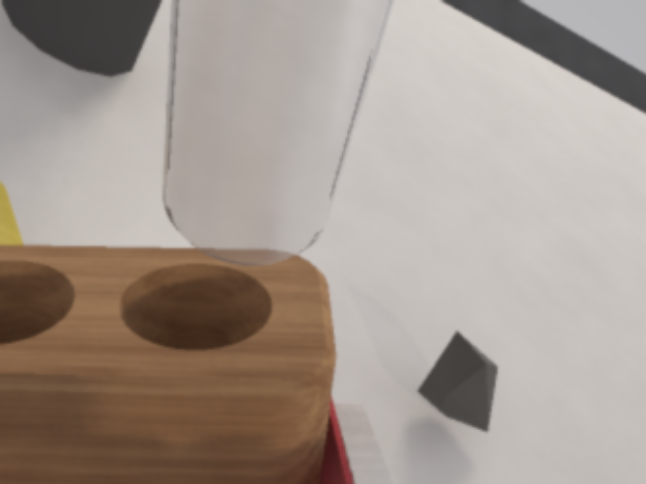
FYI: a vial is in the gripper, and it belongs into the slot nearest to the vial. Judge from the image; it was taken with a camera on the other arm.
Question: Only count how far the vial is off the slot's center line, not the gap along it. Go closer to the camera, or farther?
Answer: Farther.

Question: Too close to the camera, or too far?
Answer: Too close.

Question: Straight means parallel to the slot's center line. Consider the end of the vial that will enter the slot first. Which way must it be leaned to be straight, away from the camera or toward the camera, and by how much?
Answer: Toward the camera, 17.4°

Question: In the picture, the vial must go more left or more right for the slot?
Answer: More left

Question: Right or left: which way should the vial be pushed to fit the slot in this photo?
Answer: It should be pushed to the left.

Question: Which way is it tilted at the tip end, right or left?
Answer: left
